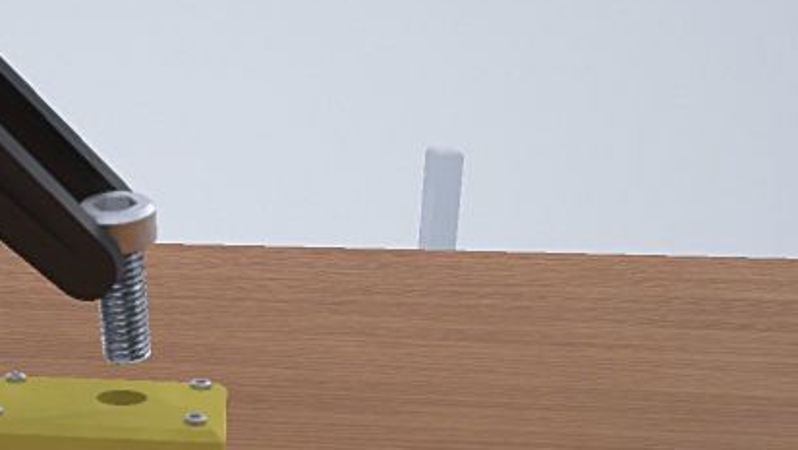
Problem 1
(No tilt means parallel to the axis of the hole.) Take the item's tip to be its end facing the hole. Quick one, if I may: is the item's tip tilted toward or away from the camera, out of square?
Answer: Away
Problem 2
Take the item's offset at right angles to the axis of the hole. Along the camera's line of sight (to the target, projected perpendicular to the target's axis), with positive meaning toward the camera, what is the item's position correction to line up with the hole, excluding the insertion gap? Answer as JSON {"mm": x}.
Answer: {"mm": 2.5}
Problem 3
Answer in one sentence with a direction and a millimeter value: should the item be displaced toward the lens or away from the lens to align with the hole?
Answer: It should be displaced 2.5 mm toward the lens.
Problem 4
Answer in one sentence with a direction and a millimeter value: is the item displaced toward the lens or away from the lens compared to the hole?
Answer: It is displaced 2.5 mm away from the lens.
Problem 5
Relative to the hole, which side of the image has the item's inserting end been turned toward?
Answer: Right
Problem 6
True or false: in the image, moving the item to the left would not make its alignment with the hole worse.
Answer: True
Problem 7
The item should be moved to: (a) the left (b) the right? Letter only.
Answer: a
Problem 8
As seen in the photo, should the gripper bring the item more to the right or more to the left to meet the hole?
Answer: It should bring it more to the left.
